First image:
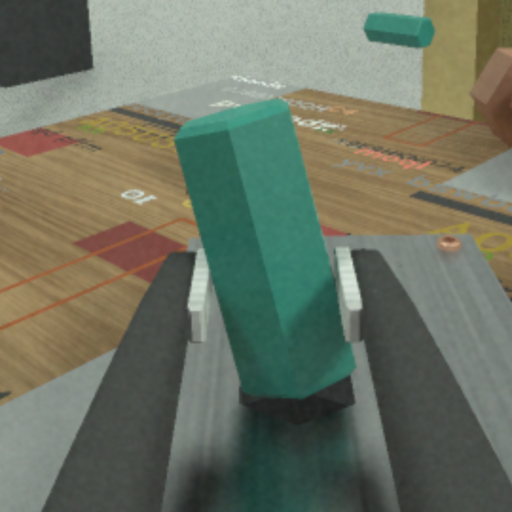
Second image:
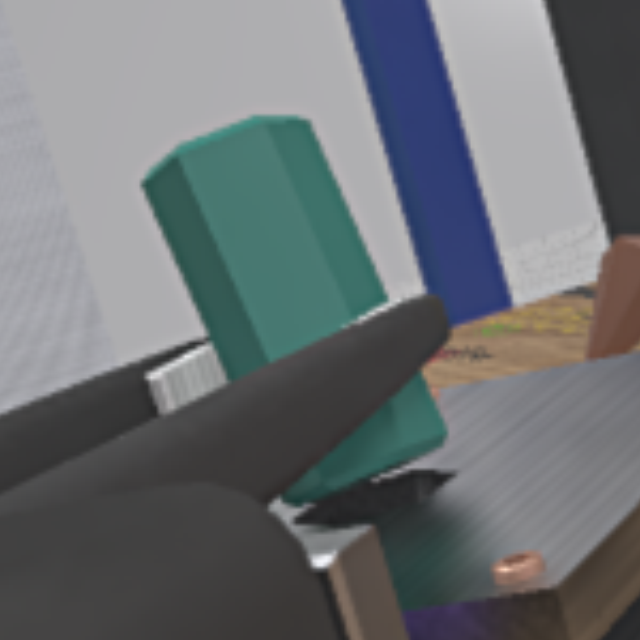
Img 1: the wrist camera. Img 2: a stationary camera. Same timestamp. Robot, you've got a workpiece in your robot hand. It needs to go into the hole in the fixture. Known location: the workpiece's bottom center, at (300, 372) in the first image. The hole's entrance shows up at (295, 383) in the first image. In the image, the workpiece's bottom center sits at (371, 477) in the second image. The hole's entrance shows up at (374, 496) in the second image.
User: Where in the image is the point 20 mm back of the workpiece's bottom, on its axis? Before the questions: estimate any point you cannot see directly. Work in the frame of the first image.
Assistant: (264, 238)
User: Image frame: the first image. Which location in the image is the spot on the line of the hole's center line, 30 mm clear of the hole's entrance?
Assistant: (291, 188)
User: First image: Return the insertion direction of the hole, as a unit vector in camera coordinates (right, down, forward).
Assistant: [0.04, 0.97, 0.25]
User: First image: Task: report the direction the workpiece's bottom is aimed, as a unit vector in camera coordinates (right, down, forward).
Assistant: [0.26, 0.96, 0.07]
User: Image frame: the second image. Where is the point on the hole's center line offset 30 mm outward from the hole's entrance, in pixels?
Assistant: (292, 223)
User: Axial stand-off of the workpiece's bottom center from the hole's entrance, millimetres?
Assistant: 2.4 mm
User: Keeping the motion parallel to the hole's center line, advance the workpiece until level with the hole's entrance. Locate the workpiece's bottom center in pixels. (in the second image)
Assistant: (377, 498)
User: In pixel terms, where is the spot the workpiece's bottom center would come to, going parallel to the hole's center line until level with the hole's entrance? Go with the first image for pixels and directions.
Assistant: (300, 387)
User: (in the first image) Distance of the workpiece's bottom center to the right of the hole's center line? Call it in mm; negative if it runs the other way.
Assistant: 0.7
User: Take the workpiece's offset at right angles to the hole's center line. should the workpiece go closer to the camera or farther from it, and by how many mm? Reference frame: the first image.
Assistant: farther from the camera, 0.9 mm
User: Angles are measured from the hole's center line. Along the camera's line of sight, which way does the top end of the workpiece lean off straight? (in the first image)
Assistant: Away from the camera
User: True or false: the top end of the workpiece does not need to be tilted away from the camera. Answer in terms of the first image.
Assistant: True
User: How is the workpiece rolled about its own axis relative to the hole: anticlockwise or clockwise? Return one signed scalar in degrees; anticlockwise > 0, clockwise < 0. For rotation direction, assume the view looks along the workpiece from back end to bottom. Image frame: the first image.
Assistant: 0.0
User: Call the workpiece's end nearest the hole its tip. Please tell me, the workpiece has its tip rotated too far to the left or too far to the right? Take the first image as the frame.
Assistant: Too far to the right.
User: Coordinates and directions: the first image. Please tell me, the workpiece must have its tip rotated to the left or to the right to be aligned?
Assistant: To the left.
